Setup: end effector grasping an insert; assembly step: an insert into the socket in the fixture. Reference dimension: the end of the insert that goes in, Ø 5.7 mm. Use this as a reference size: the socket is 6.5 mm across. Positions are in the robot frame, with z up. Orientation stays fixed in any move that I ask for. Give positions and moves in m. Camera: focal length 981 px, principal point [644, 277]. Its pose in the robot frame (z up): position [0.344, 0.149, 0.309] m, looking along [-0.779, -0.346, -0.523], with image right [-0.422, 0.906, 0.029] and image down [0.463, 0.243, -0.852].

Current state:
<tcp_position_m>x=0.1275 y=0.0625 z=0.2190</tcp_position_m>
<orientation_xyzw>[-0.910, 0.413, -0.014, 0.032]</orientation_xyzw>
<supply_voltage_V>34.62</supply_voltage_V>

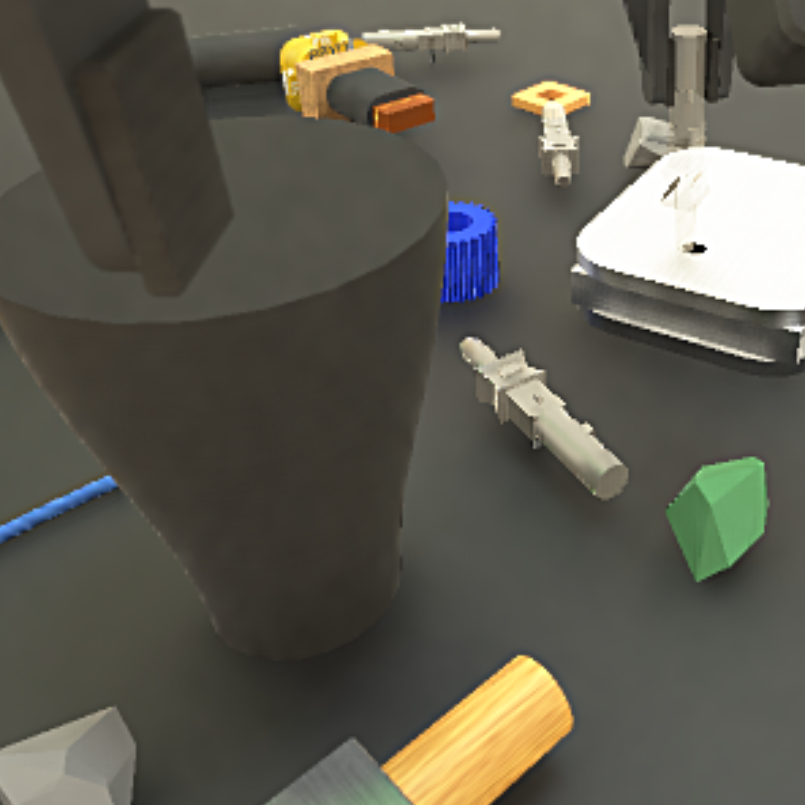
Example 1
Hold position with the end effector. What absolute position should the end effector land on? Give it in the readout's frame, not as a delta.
x=0.1275 y=0.0625 z=0.2190
